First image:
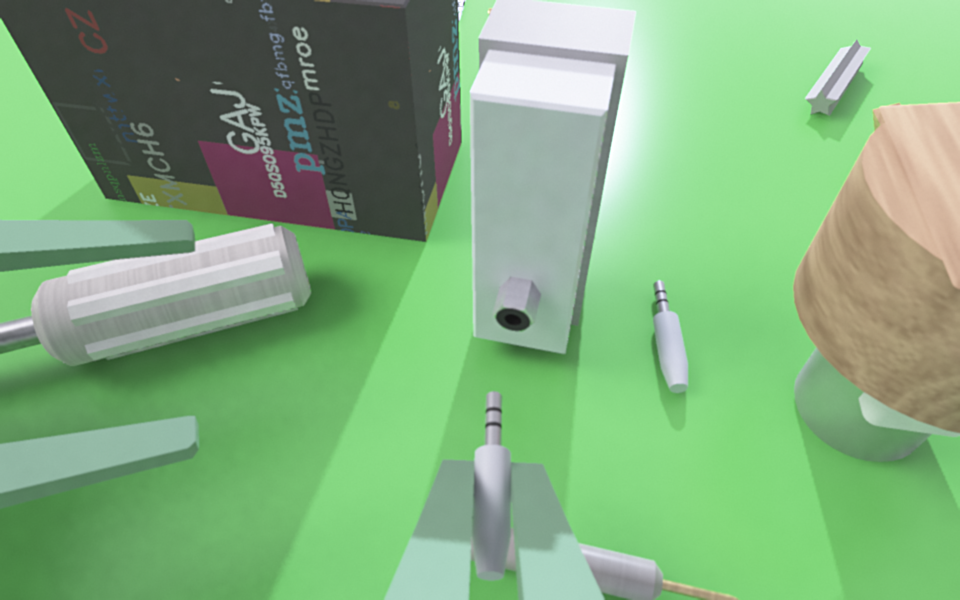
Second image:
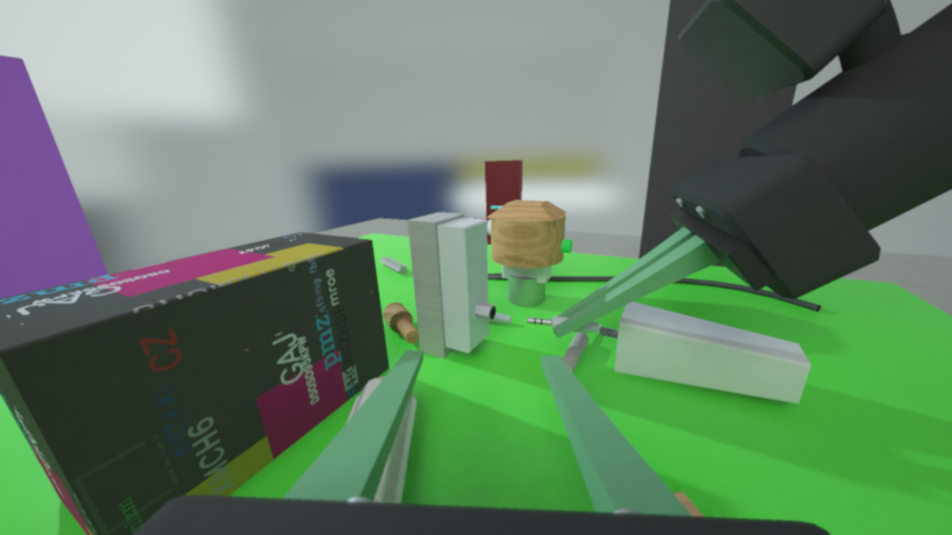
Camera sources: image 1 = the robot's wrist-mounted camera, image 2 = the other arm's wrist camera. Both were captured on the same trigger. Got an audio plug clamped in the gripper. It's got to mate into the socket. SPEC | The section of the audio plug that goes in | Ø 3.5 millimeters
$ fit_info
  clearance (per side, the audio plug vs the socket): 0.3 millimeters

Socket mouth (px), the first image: [512, 319]
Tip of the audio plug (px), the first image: [494, 394]
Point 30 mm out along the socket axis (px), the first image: [484, 430]
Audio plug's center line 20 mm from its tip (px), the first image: [492, 481]
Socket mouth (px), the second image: [492, 312]
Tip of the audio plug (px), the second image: [526, 320]
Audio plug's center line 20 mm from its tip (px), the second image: [564, 324]
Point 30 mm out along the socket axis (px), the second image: [542, 323]
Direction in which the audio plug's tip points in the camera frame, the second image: [-0.95, -0.05, 0.32]
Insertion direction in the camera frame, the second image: [-0.87, -0.13, 0.48]
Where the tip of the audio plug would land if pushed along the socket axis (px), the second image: [492, 312]
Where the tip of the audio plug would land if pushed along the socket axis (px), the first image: [513, 319]

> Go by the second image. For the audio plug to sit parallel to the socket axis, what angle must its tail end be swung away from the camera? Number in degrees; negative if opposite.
-9

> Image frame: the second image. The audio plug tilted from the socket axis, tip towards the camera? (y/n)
Yes

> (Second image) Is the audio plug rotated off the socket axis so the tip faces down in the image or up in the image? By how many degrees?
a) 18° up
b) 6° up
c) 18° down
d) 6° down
d
